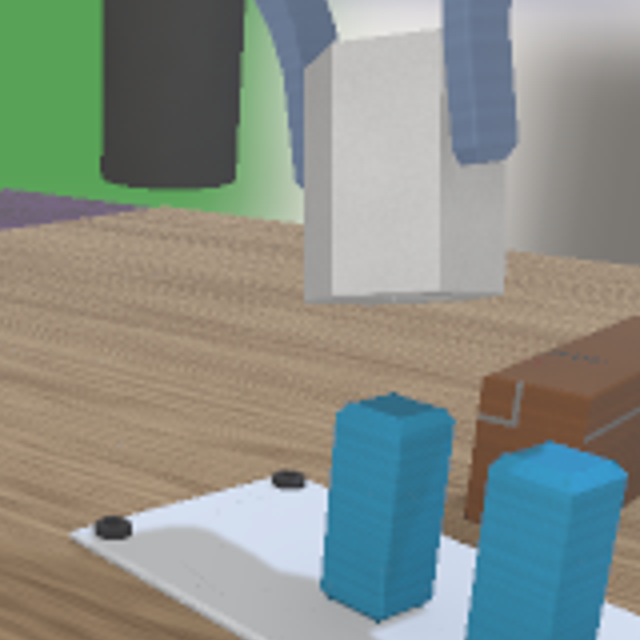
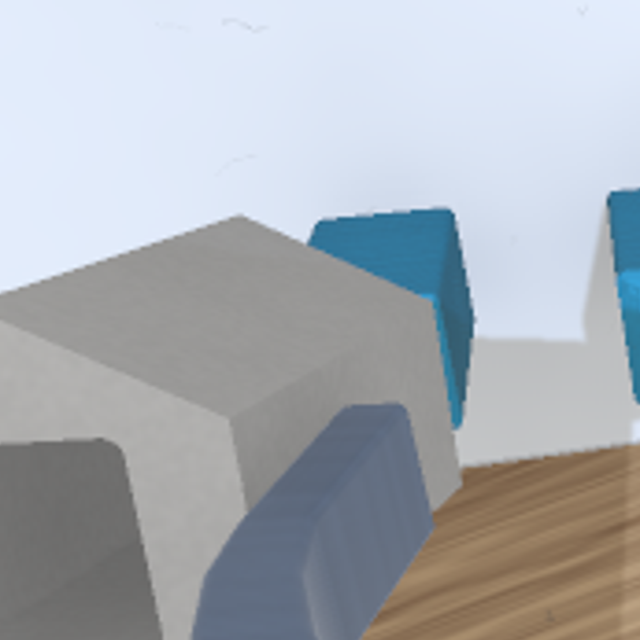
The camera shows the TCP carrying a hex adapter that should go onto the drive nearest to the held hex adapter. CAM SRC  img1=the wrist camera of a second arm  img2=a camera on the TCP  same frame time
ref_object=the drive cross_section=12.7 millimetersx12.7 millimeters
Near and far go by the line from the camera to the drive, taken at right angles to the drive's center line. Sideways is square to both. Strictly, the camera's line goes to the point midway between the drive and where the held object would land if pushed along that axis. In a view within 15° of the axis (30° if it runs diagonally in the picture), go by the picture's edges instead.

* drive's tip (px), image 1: [396, 405]
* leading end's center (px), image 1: [401, 299]
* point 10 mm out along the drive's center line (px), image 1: [403, 338]
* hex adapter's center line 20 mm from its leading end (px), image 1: [401, 159]
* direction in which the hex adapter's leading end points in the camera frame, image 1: [0.02, 1.00, 0.09]
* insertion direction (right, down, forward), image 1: [-0.02, 0.94, 0.35]
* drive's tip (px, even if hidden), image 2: [369, 378]
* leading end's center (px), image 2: [278, 404]
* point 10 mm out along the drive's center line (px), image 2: [357, 421]
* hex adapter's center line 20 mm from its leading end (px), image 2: [147, 481]
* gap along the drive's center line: 14 mm
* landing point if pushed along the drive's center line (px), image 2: [301, 342]
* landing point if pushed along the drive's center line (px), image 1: [390, 394]
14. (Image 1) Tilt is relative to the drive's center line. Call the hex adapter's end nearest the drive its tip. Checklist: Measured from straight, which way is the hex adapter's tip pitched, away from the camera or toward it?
The tip is pitched 15° toward the camera.
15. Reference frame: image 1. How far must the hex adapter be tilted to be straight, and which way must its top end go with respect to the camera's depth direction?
15 degrees, top end toward the camera
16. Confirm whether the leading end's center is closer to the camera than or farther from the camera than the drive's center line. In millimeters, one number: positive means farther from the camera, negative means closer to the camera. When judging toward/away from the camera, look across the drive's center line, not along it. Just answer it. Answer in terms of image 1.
6
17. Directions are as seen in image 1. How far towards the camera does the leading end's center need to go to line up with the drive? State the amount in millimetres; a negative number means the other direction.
6
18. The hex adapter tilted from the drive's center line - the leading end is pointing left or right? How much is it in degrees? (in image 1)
6 deg right
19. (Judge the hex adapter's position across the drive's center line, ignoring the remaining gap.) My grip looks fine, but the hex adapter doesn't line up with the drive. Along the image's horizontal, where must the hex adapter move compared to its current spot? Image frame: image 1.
To the right of it.
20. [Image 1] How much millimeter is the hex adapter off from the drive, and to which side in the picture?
1 mm to the left
